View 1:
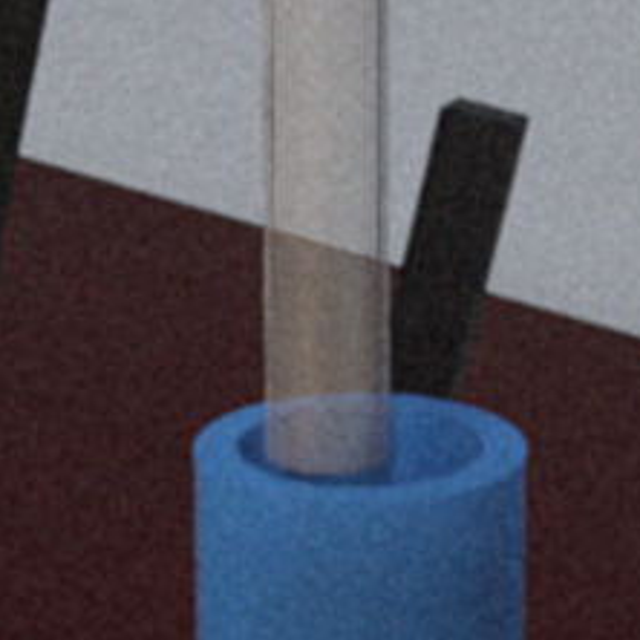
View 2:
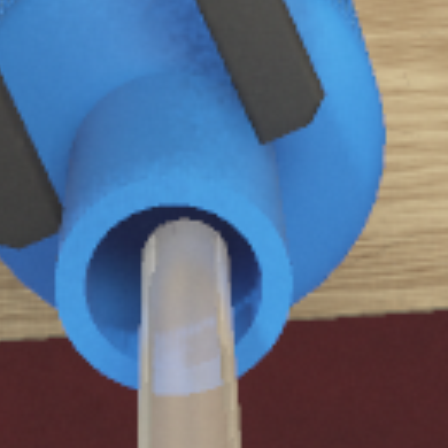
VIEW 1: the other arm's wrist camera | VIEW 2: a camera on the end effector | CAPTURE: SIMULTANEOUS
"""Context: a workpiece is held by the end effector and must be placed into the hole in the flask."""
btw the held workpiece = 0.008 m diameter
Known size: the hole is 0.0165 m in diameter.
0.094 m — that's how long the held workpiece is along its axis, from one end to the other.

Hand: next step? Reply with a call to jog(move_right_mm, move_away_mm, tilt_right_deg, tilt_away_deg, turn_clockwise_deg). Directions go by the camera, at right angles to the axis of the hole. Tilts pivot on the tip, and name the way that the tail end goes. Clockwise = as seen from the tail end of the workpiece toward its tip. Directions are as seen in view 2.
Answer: jog(-1.1, 2.9, 0, 0, 0)
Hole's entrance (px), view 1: (360, 443)
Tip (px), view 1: (327, 452)
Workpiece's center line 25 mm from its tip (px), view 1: (326, 74)
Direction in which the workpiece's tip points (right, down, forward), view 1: [0.00, 0.99, 0.16]
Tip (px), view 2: (185, 259)
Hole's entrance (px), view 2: (173, 287)
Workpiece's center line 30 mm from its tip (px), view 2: (188, 407)
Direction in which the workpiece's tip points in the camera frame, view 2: [-0.02, -0.32, 0.95]
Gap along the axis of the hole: 0 mm
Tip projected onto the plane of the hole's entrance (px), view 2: (185, 258)
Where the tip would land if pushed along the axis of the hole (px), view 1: (327, 454)
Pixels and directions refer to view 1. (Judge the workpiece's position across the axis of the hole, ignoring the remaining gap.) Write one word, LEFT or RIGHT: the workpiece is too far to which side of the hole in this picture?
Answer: LEFT
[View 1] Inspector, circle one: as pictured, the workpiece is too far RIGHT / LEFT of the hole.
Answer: Left
